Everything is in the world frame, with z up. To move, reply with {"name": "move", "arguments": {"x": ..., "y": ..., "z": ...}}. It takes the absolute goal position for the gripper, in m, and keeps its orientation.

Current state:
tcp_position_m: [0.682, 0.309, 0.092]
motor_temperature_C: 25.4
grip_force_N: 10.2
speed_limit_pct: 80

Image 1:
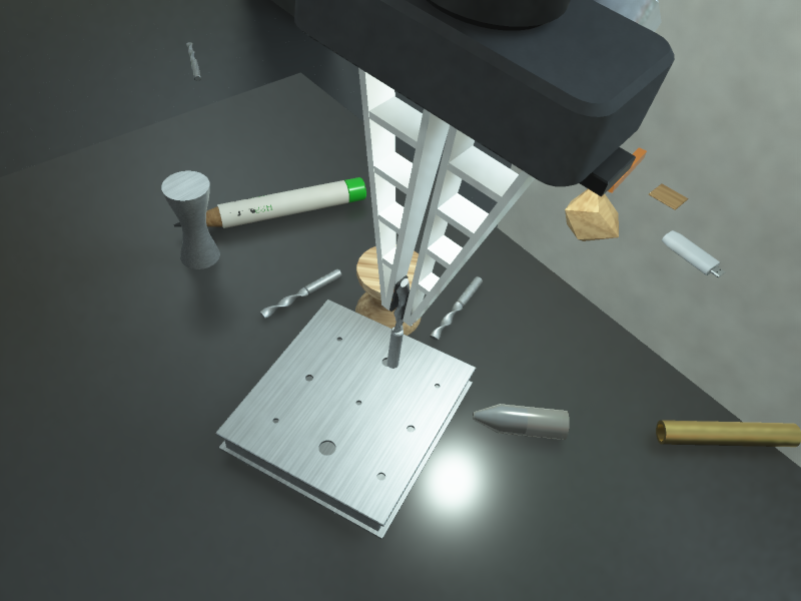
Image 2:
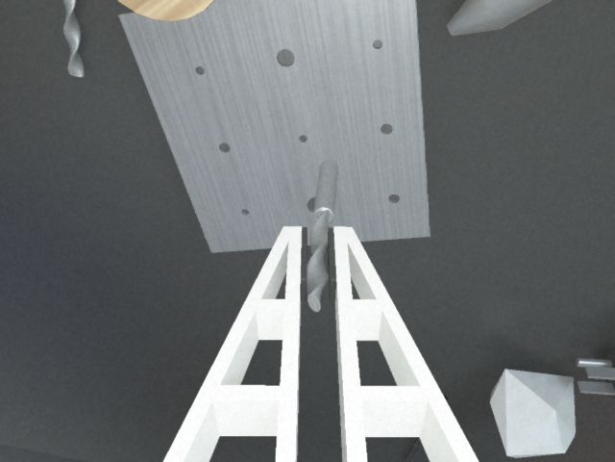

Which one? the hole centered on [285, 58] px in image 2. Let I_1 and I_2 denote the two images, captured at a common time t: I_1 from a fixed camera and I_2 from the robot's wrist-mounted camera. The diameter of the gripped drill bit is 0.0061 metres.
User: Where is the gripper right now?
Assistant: [0.682, 0.309, 0.092]

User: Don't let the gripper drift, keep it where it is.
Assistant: {"name": "move", "arguments": {"x": 0.682, "y": 0.309, "z": 0.092}}

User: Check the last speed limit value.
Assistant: 80%
